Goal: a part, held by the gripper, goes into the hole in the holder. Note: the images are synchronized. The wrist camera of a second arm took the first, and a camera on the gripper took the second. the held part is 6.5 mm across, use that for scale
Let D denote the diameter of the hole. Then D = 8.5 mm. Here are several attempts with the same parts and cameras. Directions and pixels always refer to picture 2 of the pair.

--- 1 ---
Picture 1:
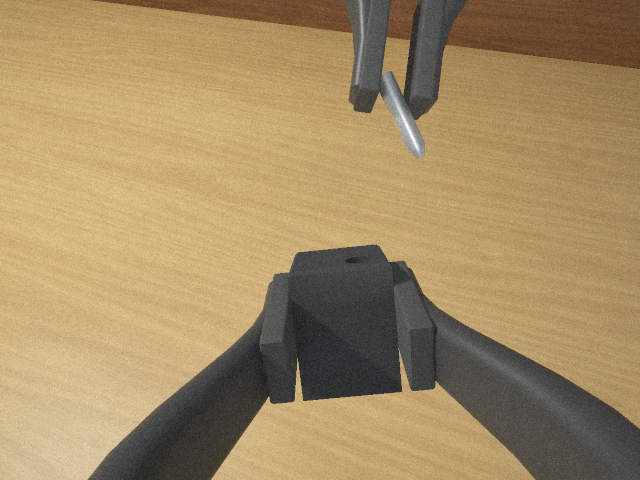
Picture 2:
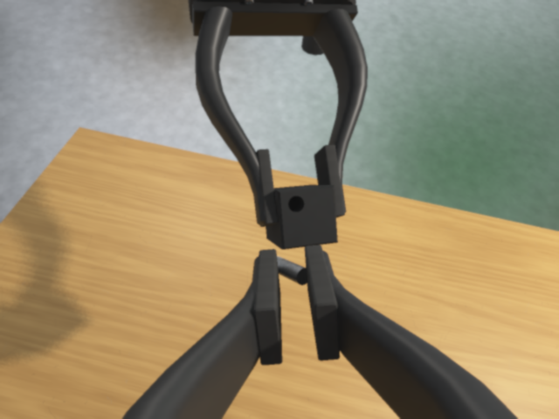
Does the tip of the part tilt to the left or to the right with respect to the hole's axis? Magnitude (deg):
Left, 20°
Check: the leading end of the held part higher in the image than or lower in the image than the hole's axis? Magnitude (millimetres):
Lower, 21.0 mm

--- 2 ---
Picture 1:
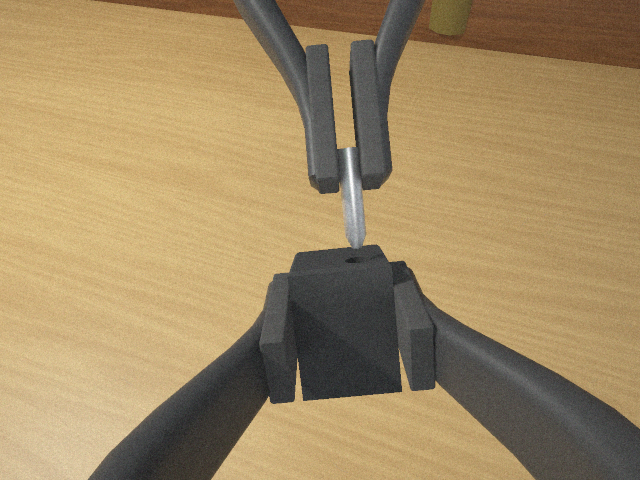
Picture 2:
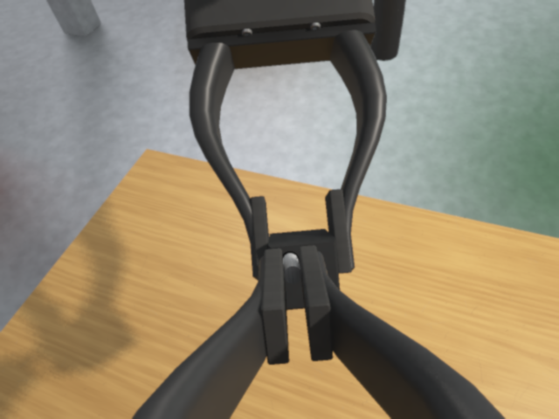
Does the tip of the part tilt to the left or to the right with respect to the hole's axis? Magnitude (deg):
0°
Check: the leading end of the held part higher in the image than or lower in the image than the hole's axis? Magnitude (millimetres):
Higher, 1.6 mm

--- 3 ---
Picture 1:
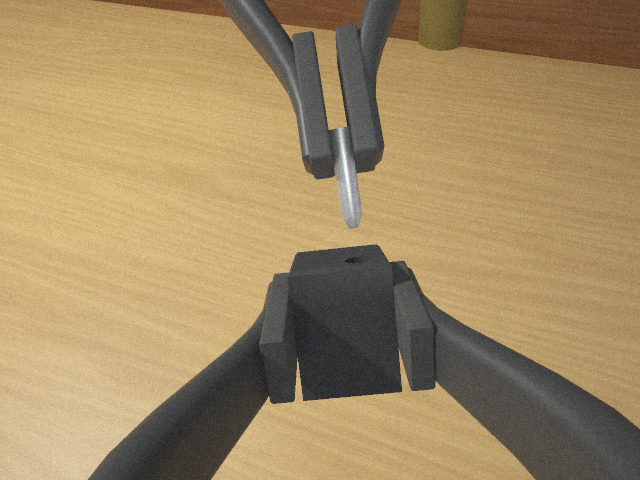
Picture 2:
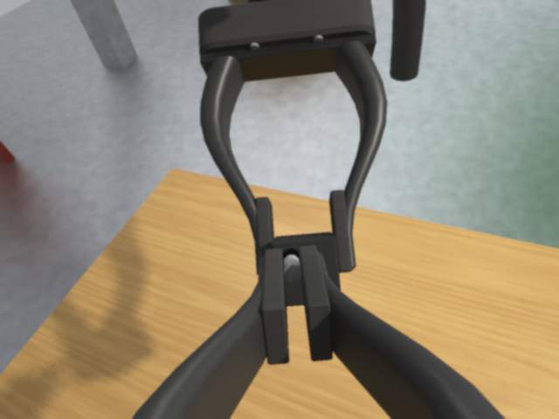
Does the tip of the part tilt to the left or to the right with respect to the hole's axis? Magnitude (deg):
Left, 3°
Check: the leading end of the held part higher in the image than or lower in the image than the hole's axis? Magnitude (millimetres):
Lower, 0.3 mm

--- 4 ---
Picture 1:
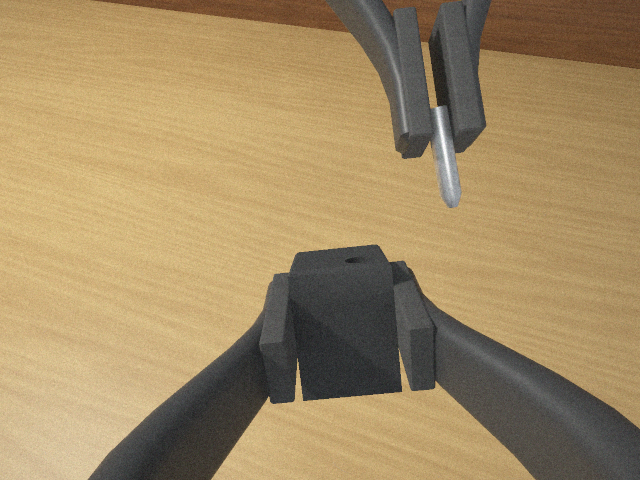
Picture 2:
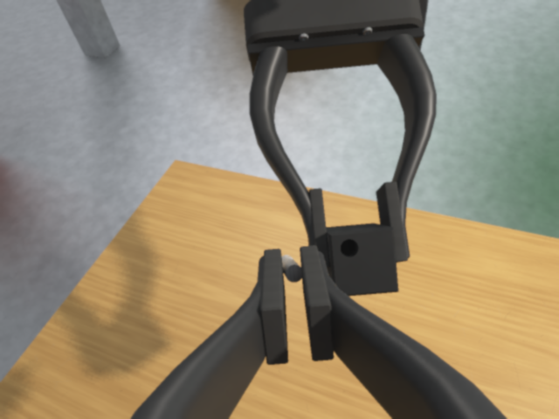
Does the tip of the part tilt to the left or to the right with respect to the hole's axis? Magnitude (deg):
Left, 6°
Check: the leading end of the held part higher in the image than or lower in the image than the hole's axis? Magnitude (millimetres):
Lower, 4.2 mm

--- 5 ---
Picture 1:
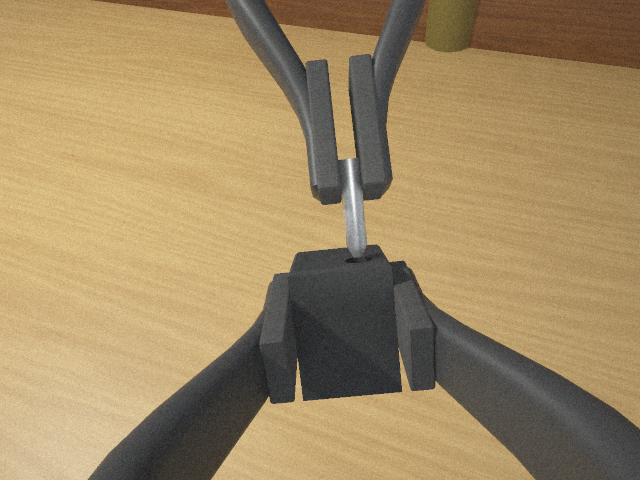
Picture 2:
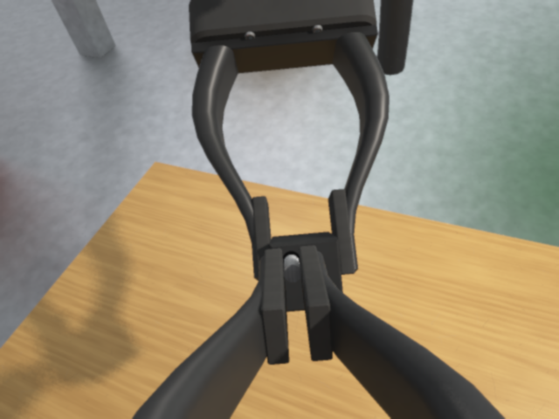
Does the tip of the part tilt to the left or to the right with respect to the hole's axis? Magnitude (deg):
0°
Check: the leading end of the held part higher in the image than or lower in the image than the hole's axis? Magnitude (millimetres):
0.0 mm

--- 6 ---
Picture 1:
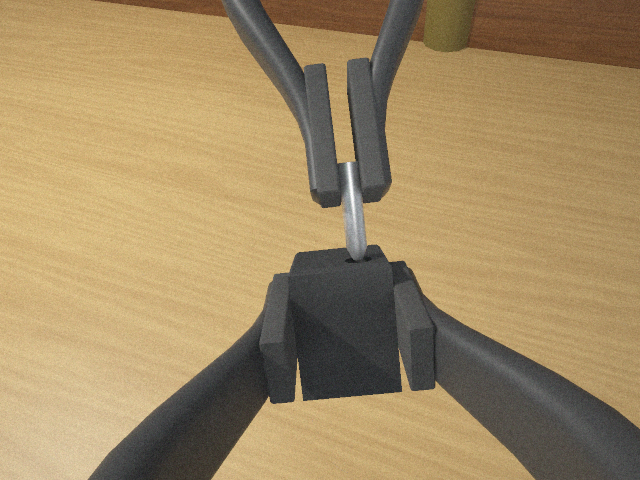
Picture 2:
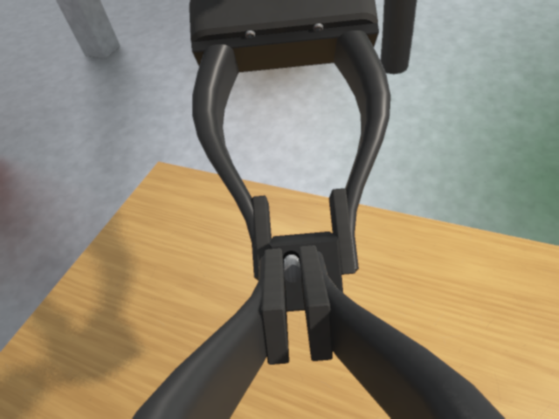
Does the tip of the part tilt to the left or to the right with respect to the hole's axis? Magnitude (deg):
Left, 1°
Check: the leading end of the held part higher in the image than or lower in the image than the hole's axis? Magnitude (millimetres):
Lower, 0.3 mm
